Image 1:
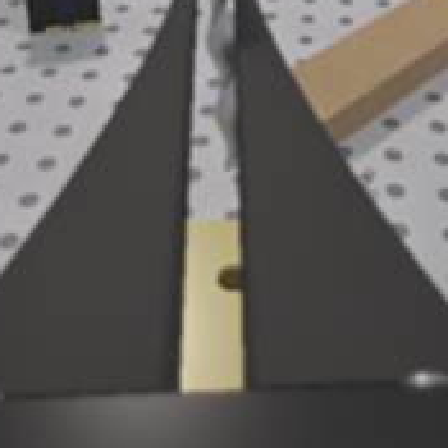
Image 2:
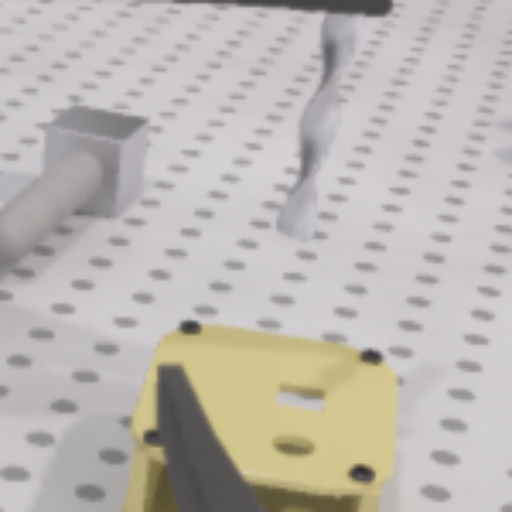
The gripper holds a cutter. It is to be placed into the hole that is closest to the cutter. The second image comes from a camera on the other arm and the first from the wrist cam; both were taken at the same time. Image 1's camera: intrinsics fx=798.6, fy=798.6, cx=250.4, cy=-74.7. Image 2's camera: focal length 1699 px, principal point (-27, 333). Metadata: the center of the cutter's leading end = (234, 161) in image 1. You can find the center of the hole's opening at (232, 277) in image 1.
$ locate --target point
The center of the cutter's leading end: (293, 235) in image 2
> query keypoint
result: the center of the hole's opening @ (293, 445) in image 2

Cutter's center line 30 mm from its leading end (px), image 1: (221, 32)
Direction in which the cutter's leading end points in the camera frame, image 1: [0.07, 0.93, 0.37]
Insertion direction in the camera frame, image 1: [0.01, 0.90, 0.43]
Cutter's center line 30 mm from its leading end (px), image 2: (333, 62)
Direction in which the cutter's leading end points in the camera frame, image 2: [-0.15, 0.91, 0.39]
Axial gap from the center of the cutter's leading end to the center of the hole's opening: 4.01 cm
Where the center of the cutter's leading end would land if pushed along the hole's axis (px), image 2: (260, 442)
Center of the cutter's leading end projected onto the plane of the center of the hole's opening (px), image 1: (236, 299)
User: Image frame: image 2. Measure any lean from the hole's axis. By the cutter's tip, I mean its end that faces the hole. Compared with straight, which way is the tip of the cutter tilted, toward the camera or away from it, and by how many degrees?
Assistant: Toward the camera, 3.8°
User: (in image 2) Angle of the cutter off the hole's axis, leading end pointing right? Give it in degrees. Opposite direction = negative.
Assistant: -4.0
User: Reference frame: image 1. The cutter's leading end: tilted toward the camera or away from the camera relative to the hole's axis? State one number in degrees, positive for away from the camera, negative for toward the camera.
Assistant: -4.1
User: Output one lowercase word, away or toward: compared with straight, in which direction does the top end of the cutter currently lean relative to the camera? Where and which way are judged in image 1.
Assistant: away
